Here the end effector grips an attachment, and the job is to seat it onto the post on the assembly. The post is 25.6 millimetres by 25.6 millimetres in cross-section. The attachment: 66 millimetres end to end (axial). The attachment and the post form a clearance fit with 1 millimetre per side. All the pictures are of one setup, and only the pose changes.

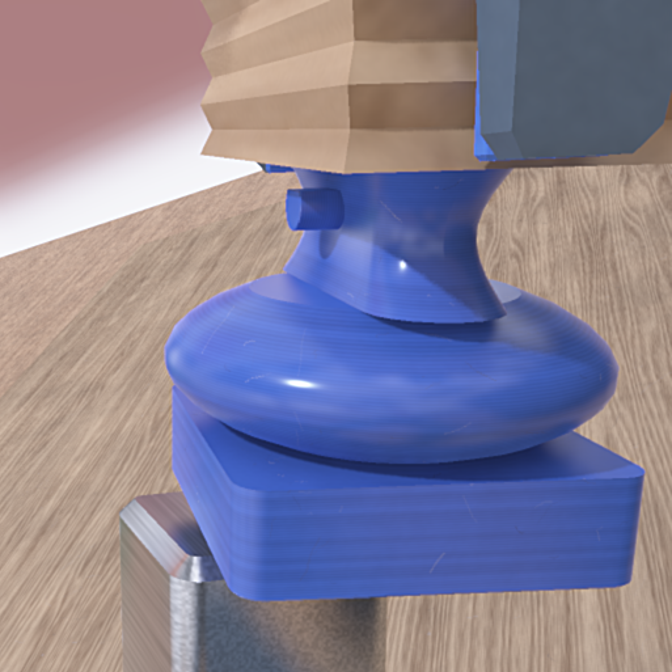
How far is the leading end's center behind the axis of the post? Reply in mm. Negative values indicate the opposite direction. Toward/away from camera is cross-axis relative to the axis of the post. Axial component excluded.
-5.7

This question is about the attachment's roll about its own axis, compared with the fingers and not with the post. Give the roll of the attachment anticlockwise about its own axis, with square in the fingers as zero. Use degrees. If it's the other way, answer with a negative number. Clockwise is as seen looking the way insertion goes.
0

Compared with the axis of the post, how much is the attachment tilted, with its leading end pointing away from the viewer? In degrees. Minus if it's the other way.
3

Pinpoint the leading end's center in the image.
(366, 515)

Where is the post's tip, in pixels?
(244, 515)

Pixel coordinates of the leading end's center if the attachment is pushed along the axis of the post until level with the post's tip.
(365, 539)

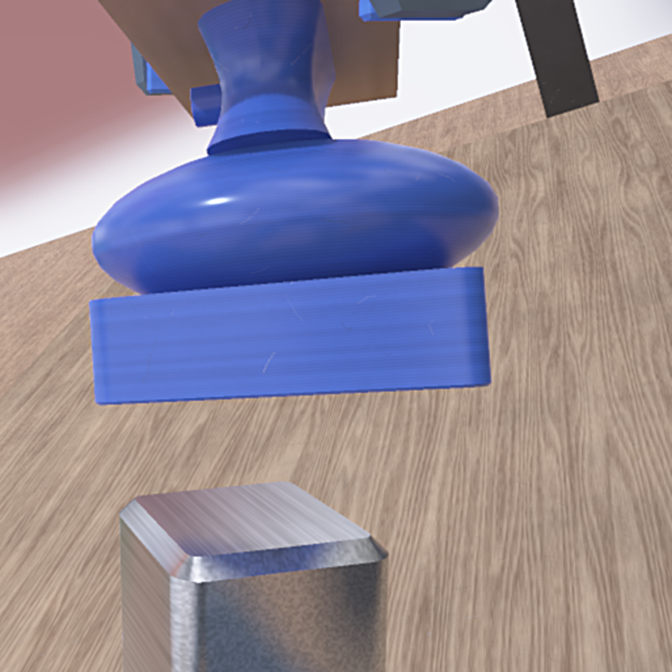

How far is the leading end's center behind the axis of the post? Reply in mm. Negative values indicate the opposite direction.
-2.1

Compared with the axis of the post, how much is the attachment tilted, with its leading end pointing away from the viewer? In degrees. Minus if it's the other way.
-11

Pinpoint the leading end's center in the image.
(295, 390)

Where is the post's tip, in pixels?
(244, 515)

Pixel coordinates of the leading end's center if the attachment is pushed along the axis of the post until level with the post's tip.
(294, 523)

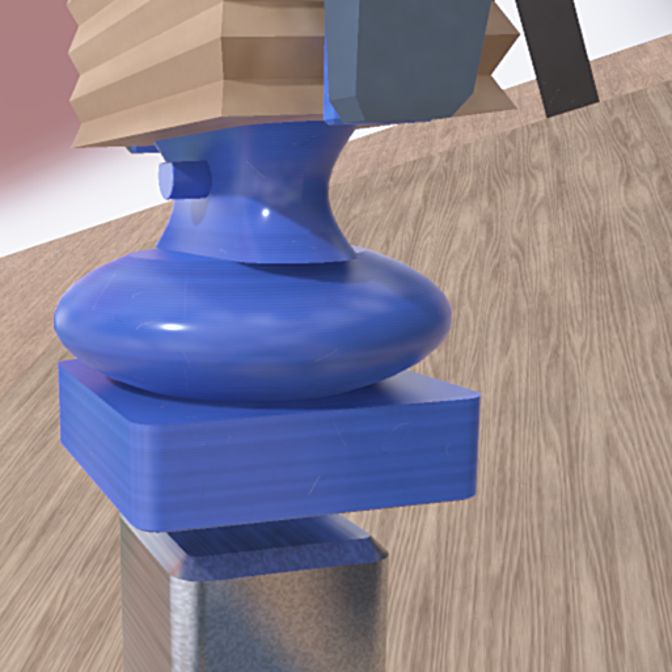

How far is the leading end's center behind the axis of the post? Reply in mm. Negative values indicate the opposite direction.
0.0

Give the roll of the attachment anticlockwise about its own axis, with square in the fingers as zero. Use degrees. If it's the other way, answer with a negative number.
0

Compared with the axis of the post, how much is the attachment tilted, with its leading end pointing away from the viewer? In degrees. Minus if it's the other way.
0

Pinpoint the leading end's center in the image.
(244, 465)

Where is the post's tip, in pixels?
(244, 515)

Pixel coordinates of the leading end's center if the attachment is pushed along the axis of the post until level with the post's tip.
(244, 515)

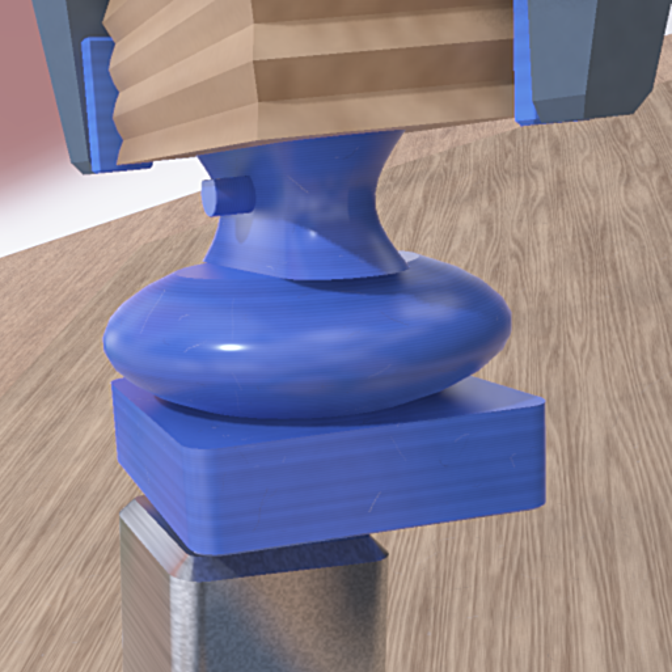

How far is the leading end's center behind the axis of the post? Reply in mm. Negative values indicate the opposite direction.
0.0

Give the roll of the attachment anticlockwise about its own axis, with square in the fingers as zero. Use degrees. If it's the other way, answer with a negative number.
-25

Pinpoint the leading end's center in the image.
(304, 479)

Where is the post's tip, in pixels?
(244, 515)

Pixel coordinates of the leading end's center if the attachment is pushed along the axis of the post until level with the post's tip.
(303, 517)

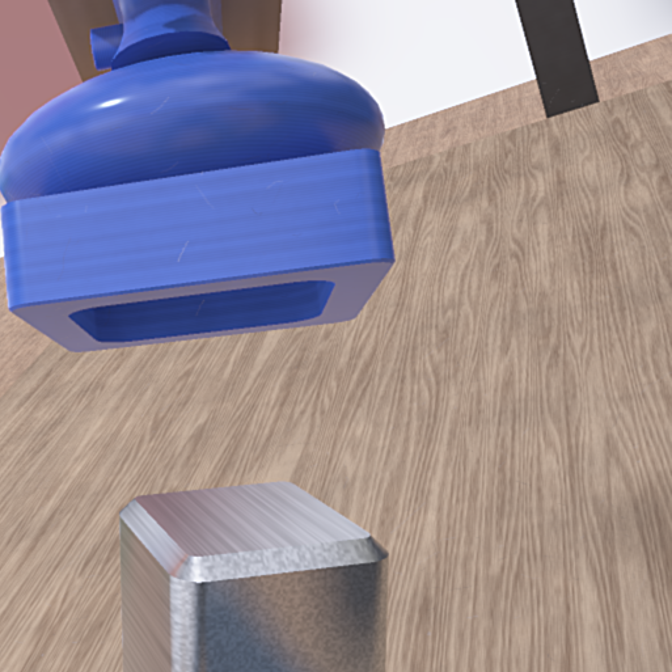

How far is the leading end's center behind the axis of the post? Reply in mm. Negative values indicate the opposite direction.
-2.1

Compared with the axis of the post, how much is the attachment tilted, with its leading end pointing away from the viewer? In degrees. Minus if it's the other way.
-17

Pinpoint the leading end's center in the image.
(202, 315)

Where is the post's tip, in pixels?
(244, 515)

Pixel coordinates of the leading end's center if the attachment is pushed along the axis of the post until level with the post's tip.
(204, 520)

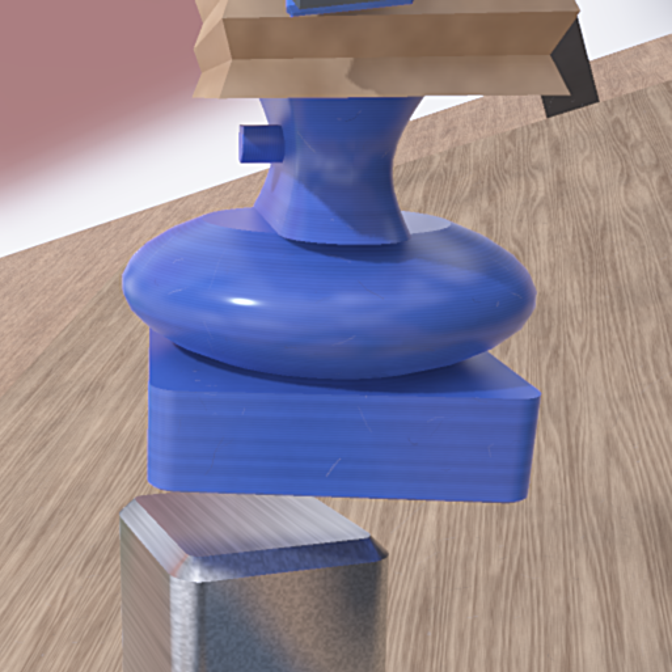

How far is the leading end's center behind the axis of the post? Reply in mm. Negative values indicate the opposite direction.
1.8

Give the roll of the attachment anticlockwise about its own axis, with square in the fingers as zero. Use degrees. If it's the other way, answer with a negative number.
8

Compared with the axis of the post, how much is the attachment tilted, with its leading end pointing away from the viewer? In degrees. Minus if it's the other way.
5

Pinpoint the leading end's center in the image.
(307, 434)

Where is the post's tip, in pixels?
(244, 515)

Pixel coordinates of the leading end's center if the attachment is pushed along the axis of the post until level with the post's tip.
(306, 512)

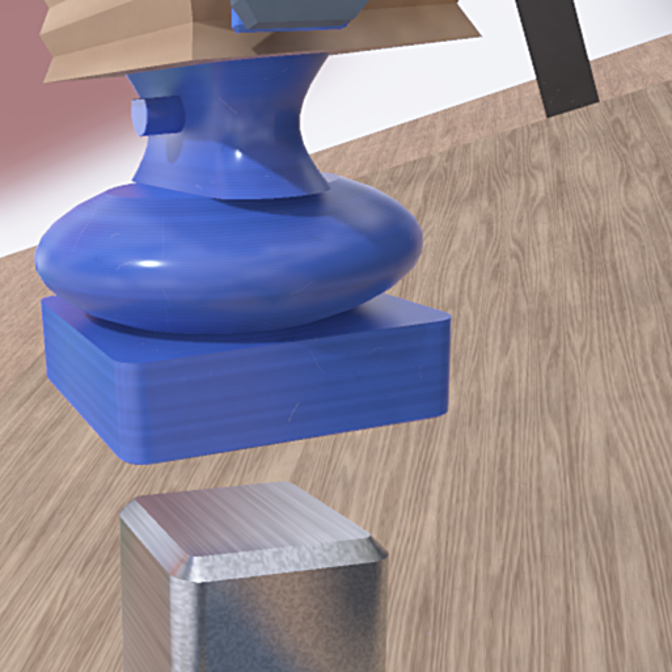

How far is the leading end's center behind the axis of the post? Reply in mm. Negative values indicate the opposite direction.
4.7

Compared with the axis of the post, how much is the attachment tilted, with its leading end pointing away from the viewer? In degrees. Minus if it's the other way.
5

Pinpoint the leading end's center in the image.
(226, 392)

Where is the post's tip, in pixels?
(244, 515)

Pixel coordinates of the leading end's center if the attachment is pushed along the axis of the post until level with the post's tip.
(226, 501)

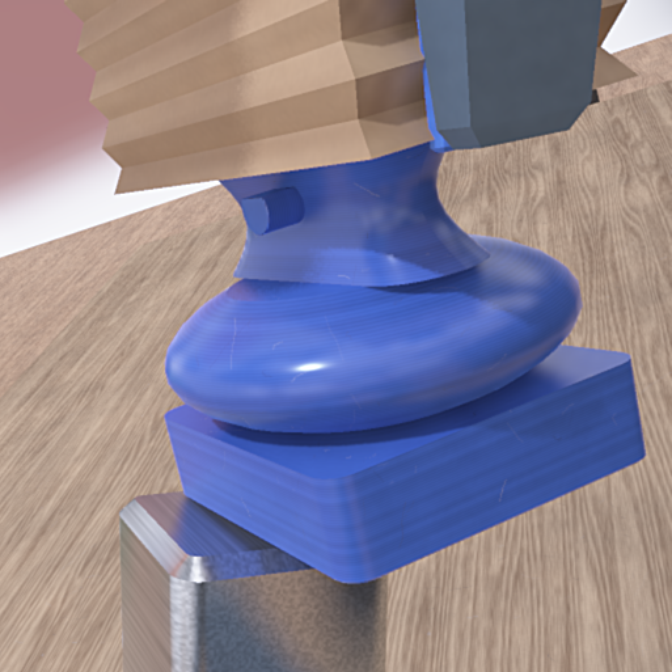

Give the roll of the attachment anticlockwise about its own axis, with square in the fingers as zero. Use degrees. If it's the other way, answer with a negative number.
7

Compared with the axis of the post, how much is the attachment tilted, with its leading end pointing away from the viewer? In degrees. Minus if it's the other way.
5

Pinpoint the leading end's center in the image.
(389, 475)

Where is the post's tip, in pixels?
(244, 515)

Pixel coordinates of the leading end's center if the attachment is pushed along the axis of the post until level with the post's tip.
(388, 518)
